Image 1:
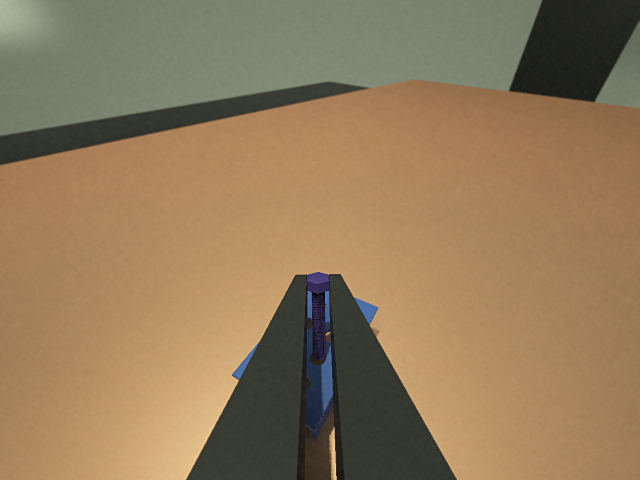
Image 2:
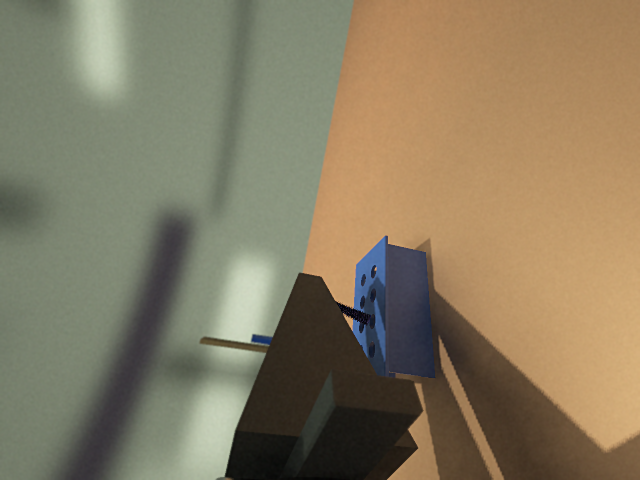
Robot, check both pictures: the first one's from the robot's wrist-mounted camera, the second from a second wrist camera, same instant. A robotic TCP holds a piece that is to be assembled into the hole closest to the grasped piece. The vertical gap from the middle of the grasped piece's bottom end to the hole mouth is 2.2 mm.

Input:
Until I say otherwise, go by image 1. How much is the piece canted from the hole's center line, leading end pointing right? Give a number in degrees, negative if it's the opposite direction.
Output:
0.1
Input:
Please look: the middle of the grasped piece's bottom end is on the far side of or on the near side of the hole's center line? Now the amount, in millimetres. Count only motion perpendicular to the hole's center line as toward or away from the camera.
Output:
Near side, 0.2 mm
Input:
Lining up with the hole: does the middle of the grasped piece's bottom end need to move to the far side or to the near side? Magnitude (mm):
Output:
Far side, 0.2 mm
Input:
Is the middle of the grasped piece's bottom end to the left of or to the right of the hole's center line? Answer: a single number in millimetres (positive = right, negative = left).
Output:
0.5
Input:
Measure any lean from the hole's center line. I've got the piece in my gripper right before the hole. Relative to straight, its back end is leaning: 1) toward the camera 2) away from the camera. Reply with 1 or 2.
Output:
2
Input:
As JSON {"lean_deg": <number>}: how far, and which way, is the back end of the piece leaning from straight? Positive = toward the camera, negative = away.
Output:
{"lean_deg": -19.6}
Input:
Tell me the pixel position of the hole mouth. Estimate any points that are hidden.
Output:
[318, 357]
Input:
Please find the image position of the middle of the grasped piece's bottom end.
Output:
[319, 355]
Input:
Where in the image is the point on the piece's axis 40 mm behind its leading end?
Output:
[318, 277]
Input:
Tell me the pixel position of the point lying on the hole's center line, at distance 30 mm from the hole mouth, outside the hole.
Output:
[317, 318]
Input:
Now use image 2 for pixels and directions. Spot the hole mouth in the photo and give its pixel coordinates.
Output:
[372, 321]
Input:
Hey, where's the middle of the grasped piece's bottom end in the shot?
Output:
[368, 320]
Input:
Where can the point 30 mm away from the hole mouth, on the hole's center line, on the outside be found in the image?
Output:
[313, 311]
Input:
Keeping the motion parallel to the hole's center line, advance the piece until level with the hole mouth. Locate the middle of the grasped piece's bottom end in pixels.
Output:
[372, 321]
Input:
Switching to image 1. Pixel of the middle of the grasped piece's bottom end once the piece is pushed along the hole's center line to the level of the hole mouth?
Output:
[319, 358]
